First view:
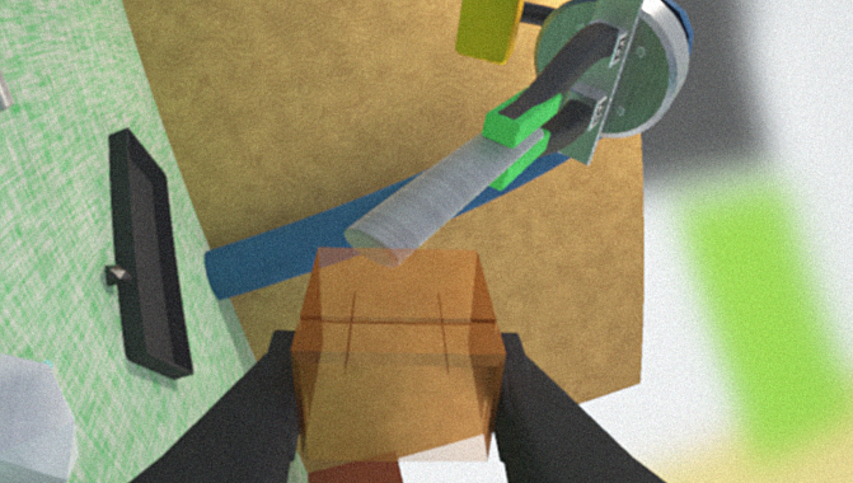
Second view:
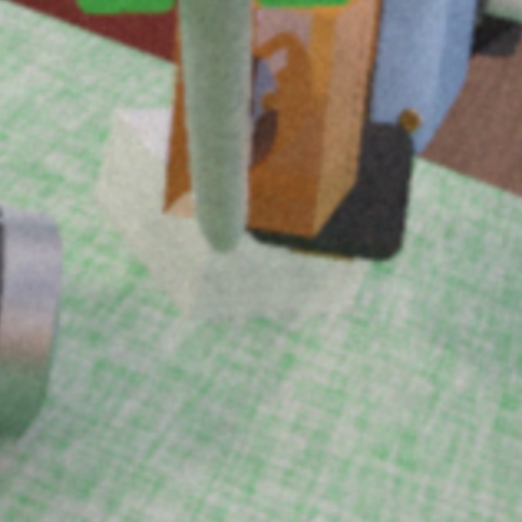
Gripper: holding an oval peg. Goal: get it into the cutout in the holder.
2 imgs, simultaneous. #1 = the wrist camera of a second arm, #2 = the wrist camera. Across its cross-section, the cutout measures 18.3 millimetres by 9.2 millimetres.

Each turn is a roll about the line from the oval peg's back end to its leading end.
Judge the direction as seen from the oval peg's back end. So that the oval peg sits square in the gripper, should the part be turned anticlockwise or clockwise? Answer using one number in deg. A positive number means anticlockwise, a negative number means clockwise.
-4
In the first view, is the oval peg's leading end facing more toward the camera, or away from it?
toward
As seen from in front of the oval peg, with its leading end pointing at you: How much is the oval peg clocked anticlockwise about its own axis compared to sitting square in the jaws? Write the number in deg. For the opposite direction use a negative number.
-4
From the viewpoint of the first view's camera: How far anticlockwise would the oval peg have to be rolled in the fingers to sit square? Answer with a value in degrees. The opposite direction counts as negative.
+4
